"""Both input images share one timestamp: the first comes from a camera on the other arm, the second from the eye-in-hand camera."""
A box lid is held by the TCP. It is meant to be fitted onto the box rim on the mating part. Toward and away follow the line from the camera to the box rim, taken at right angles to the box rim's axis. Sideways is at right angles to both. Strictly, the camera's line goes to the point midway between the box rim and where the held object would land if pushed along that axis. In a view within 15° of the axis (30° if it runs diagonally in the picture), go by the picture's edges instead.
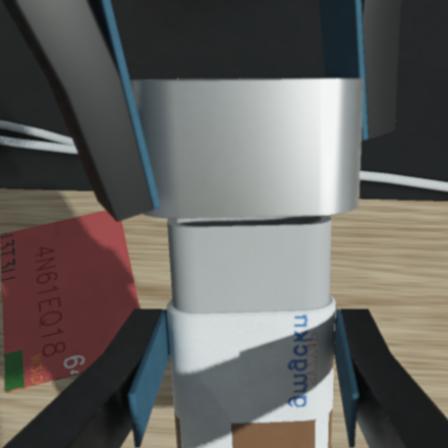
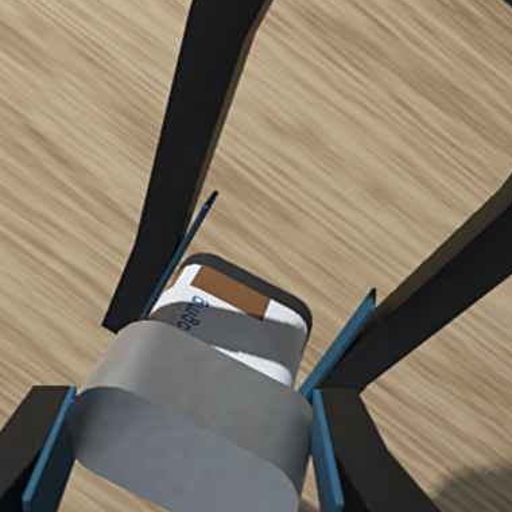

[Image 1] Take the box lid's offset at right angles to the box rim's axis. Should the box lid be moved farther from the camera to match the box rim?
Yes
